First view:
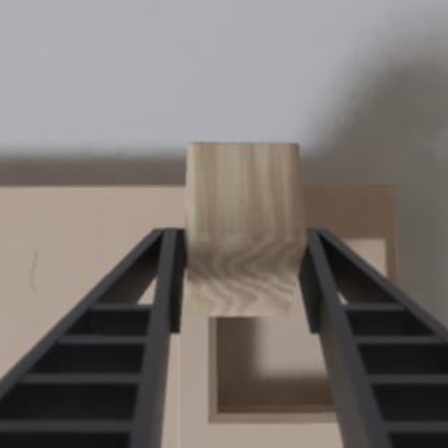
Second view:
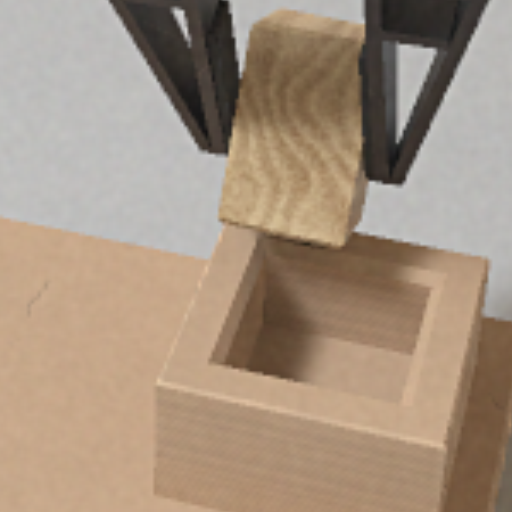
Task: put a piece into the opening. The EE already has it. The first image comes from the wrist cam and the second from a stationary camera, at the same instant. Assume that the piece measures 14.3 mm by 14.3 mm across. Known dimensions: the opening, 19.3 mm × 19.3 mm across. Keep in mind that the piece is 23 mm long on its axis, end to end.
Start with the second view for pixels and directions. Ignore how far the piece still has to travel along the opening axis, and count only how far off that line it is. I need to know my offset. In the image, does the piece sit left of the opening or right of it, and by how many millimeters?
Left of it, 5 mm

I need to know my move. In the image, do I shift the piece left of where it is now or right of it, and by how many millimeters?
Right of it, 5 mm

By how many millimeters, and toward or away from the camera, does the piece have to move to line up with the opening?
12 mm toward the camera.

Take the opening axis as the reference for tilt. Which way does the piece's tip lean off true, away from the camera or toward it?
Toward

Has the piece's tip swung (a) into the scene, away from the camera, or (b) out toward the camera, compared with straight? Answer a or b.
b

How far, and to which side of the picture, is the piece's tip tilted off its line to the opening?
6° to the left

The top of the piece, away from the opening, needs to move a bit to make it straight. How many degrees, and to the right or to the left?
6° to the left
